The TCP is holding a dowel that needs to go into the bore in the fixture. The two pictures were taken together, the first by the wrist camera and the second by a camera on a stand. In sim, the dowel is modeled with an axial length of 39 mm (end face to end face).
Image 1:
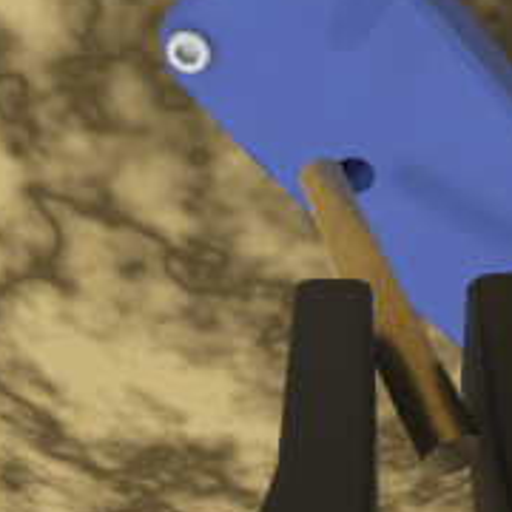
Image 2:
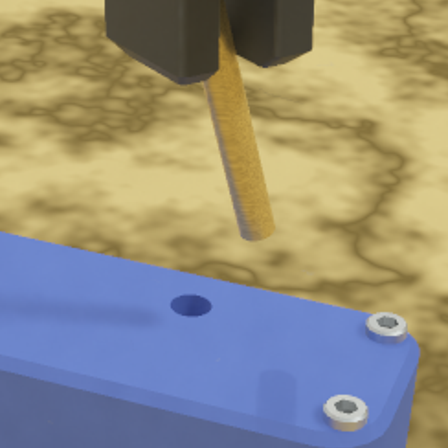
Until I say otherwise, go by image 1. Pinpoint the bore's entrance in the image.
[353, 176]
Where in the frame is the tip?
[321, 176]
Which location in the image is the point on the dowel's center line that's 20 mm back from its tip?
[374, 293]
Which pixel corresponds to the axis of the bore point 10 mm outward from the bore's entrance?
[352, 218]
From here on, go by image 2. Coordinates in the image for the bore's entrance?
[191, 305]
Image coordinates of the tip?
[257, 229]
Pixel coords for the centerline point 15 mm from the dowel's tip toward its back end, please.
[235, 134]
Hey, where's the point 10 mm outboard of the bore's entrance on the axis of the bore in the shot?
[193, 243]
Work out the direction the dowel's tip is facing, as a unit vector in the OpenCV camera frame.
[0.19, 0.71, 0.68]
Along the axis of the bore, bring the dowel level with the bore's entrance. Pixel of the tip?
[250, 336]
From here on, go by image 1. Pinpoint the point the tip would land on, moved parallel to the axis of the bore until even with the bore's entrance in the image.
[327, 106]
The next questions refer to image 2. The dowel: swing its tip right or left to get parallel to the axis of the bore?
Left
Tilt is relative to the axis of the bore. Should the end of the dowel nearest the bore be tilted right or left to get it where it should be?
left
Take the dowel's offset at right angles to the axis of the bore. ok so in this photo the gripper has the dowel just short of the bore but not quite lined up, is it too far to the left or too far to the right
too far to the right
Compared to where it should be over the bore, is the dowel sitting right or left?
right
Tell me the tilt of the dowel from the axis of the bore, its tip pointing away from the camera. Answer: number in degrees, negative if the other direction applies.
8
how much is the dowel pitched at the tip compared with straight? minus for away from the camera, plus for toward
-8°
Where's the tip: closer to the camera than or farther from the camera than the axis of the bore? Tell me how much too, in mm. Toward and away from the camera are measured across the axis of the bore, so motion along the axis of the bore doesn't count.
7 mm closer
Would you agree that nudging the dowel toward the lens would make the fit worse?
Yes
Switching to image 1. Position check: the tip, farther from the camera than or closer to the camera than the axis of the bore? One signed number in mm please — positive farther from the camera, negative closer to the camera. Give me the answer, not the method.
-10
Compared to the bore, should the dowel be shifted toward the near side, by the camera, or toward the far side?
Toward the far side, 10 mm.
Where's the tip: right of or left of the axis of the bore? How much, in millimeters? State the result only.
4 mm left
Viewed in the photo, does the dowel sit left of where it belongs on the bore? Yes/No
Yes
